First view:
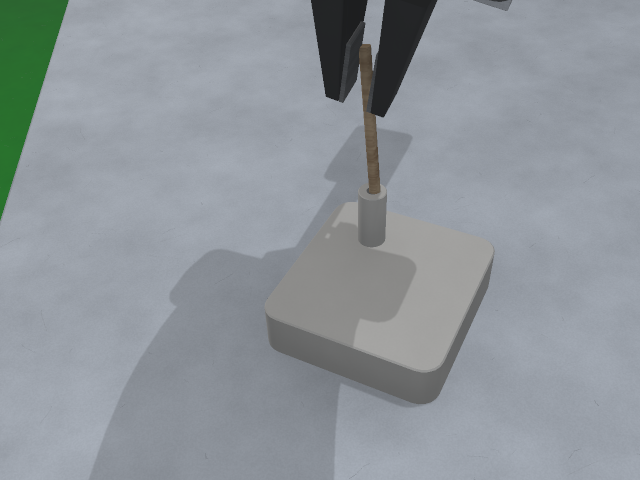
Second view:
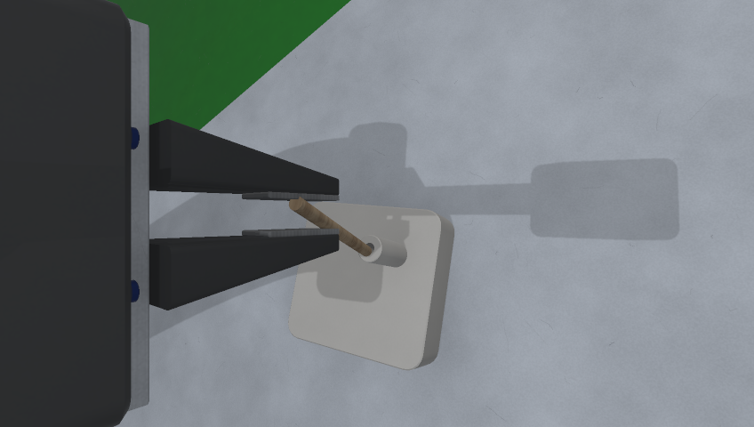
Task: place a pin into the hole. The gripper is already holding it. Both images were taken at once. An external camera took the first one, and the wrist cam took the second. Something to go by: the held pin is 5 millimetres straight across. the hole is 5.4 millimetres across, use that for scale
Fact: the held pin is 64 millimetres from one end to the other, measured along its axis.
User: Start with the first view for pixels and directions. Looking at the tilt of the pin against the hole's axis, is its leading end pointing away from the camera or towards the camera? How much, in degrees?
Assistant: 10 deg towards
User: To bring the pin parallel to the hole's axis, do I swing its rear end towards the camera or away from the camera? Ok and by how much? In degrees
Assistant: 10 deg towards
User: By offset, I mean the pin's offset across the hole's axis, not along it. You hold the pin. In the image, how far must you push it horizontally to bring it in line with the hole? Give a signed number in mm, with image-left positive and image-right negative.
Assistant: +1.0 mm
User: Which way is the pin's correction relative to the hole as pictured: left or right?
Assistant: Left
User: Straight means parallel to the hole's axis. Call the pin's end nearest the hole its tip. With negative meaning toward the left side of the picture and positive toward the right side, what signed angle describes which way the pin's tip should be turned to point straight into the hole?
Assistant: -5°
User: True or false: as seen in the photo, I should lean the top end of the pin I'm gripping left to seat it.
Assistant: False
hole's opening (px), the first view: (372, 190)
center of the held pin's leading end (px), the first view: (374, 191)
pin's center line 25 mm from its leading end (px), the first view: (371, 138)
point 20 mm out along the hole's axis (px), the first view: (373, 153)
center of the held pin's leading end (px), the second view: (366, 251)
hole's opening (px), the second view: (369, 248)
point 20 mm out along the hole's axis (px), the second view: (345, 242)
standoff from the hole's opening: 0.6 mm
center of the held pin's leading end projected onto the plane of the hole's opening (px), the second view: (367, 251)
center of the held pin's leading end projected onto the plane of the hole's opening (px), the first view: (374, 192)
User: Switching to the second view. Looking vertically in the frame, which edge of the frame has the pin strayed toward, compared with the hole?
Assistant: The bottom edge
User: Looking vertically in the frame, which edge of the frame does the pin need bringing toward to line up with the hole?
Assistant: The top edge
